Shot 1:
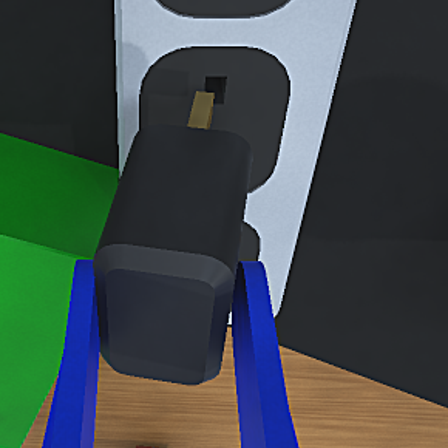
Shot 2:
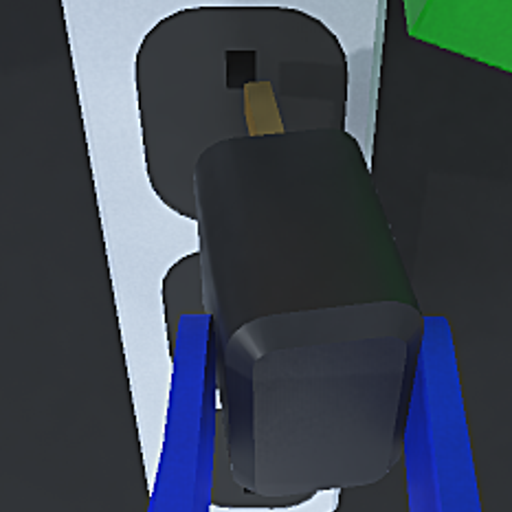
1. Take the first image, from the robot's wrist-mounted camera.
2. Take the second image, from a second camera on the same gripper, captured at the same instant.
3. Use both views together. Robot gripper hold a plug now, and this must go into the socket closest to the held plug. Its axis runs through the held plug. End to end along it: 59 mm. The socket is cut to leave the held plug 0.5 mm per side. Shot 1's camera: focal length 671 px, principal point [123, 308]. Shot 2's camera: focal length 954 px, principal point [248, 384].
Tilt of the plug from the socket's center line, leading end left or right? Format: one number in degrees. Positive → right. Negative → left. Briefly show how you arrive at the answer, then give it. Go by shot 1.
Leading end at [201, 143]
50 mm back along its center line: [165, 297]
If it were straight, that would be at [212, 301]
The difference has a component of 45.6 px left
At about 5.2 px/mm, that's 45.6 / 5.2 = 8.8 mm
Its back end leans asin(8.8 / 50) = 10° that way, so its leading end points right
So: +10

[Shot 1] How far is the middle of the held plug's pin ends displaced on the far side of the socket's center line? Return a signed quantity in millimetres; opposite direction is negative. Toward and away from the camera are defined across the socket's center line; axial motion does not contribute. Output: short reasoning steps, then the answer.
Shot 1: leading end at [201, 143], socket at [211, 130]
Shot 2: leading end at [257, 153], socket at [242, 126]
Let g be the gap along the axis, d the offset away from shot 1's camera, and s the offset to the right in shot 1
s ≈ -2.7 mm
In shot 1 it looks 2.7 mm out along the axis: 0.58 g + 0.81 d + 0.01 s = 2.7
In shot 2 it looks 4.3 mm out along the axis: 0.57 g - 0.8 d + 0.17 s = 4.3
Solving: g = 6.5 mm, d = -1.3 mm
So: -1.3

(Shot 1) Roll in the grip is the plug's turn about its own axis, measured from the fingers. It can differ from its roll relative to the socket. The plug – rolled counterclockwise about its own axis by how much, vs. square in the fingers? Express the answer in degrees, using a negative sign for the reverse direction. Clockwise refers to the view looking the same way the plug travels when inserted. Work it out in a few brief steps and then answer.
Across its leading end, its midline runs from [192, 142] to [209, 144]
Square in the fingers, that would run from [192, 142] to [209, 144]
So it's rolled about 0°
So: 0
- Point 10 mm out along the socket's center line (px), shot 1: [213, 155]
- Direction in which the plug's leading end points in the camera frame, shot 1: [0.21, -0.75, 0.63]
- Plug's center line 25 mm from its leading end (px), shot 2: [282, 252]
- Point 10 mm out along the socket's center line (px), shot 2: [240, 161]
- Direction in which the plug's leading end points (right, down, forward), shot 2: [-0.15, -0.76, 0.63]
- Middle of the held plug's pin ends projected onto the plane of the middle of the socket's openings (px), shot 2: [258, 130]
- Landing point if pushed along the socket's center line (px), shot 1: [199, 127]
